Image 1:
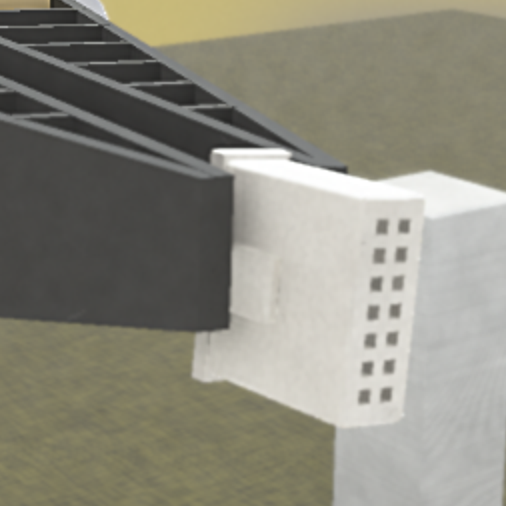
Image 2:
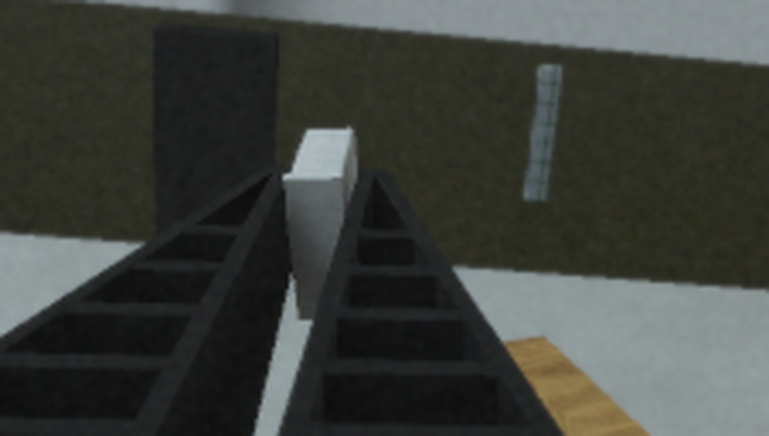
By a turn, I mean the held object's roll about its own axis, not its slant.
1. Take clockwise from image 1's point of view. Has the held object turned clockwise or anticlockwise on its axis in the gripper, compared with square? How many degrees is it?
clockwise, 3°
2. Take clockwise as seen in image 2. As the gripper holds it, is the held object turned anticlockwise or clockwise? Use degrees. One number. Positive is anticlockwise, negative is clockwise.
3
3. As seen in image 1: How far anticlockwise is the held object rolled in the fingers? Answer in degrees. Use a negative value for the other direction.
-3
